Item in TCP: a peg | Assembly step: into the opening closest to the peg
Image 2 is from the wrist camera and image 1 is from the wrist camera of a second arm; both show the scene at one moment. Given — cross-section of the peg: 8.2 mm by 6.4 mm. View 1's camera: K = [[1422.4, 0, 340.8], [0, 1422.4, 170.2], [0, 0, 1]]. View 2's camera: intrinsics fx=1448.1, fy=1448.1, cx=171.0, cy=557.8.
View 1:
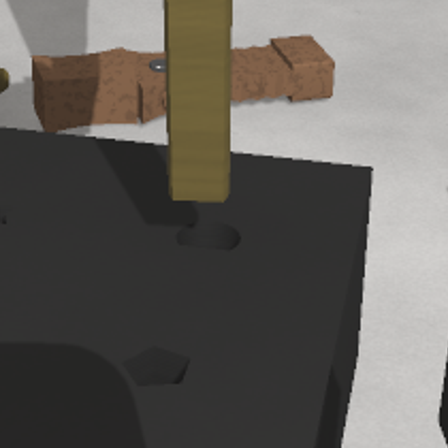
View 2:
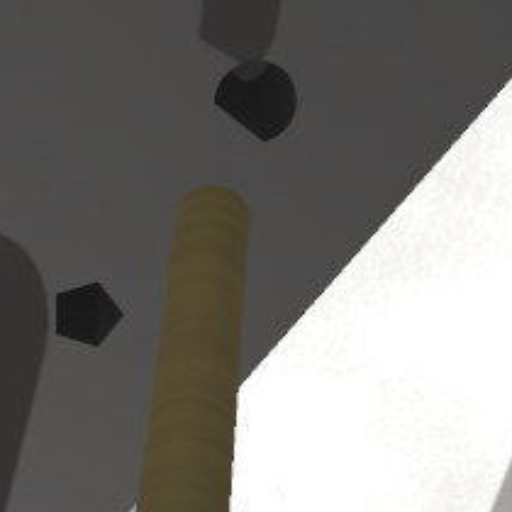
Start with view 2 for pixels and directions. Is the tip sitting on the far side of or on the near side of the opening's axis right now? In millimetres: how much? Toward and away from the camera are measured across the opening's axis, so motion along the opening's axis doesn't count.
far side, 6.3 mm
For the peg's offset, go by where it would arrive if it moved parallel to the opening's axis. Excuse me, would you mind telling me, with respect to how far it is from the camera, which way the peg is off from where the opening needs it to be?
Too far from the camera
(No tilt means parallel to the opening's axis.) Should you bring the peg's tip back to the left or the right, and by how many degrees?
The left, 10.5°
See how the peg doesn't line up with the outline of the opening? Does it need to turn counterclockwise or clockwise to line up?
clockwise
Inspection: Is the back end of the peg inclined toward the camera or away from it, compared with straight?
The back end is inclined 10.4° away from the camera.
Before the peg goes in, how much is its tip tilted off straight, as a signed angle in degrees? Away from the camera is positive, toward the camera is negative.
-10.4°
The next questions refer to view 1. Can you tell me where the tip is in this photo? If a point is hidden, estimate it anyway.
[199, 190]
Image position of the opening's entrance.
[208, 237]
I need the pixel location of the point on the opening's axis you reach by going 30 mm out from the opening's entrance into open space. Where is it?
[212, 46]
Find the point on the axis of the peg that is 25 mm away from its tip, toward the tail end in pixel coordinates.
[198, 43]
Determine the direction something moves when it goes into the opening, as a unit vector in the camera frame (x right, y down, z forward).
[-0.06, 0.88, 0.47]
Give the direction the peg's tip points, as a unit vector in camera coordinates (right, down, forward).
[-0.06, 0.73, 0.68]
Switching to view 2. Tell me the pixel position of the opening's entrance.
[255, 102]
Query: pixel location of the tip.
[212, 216]
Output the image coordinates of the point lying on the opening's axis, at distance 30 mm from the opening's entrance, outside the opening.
[286, 198]
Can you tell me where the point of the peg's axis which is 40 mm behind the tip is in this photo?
[186, 473]
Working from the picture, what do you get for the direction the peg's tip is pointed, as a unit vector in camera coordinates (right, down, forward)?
[0.08, -0.73, 0.68]
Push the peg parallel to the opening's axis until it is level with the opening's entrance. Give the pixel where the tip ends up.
[203, 174]
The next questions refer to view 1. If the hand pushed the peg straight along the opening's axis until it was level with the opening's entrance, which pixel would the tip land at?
[197, 273]
